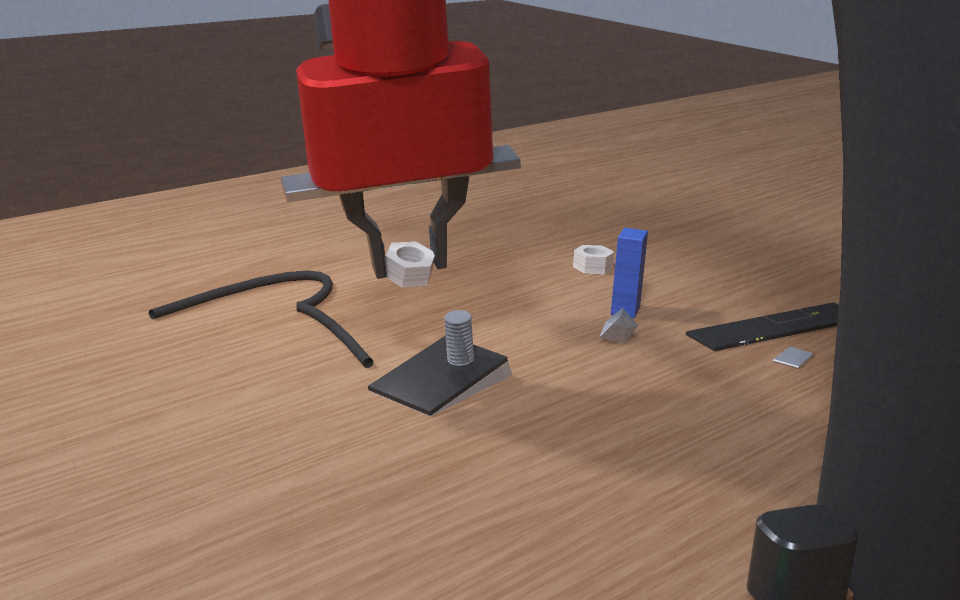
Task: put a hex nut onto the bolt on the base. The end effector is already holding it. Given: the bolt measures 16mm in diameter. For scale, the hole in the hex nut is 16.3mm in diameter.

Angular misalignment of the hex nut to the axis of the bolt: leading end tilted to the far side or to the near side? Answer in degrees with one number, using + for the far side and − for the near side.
6.2
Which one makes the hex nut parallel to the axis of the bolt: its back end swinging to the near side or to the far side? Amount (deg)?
6.2° to the far side
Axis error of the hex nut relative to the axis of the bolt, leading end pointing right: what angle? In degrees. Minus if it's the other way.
-12.3
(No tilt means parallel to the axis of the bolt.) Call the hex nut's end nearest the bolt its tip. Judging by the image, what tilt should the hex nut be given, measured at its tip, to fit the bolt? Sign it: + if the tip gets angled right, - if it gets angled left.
12.3°
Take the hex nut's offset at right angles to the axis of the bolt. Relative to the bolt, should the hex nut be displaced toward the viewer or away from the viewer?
Toward the viewer
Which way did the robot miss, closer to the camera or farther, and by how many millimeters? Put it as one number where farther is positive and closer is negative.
+7 mm
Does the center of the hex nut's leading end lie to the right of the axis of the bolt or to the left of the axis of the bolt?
Left
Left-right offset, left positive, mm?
27 mm
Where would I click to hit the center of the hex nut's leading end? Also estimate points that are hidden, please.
(407, 274)
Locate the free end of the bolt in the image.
(457, 316)
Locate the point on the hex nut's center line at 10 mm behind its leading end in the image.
(409, 259)
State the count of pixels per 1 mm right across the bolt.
1.8
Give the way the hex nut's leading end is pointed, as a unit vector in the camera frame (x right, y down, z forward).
[-0.17, 0.82, 0.54]
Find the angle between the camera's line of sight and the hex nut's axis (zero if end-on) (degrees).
57.5
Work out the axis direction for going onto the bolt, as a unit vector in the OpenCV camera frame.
[0.05, 0.88, 0.47]
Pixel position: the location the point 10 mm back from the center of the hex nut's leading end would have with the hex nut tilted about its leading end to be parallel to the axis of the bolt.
(406, 258)
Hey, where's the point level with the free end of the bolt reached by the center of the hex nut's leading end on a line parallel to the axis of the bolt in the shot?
(410, 313)
